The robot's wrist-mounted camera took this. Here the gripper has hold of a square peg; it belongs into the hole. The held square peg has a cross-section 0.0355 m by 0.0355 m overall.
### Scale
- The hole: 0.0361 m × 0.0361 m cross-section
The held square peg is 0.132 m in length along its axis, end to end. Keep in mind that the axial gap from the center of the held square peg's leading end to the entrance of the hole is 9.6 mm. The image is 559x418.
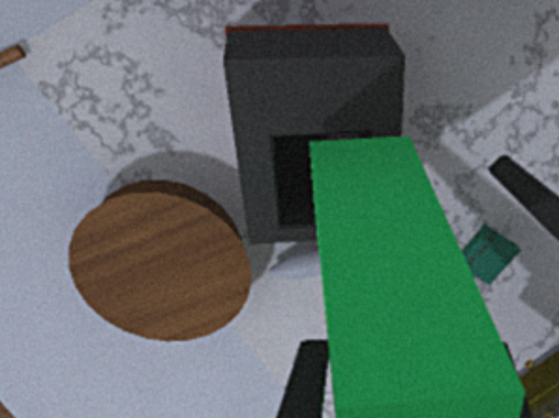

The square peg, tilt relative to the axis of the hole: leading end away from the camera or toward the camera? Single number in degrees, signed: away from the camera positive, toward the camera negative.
1
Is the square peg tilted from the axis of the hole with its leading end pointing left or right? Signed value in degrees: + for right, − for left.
1
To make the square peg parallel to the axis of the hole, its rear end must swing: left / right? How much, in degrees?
right, 1°
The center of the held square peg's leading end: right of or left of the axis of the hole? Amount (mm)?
right, 13.4 mm
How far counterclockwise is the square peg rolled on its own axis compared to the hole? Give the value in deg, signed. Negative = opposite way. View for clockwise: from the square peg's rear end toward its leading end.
1
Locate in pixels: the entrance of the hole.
(323, 182)
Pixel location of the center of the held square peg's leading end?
(361, 186)
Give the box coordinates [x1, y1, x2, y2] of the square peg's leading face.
[309, 136, 409, 232]
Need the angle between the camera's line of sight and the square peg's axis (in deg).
25°
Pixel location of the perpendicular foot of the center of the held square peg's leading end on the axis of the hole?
(326, 193)
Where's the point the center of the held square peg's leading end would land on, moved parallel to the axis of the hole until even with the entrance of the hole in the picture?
(358, 175)
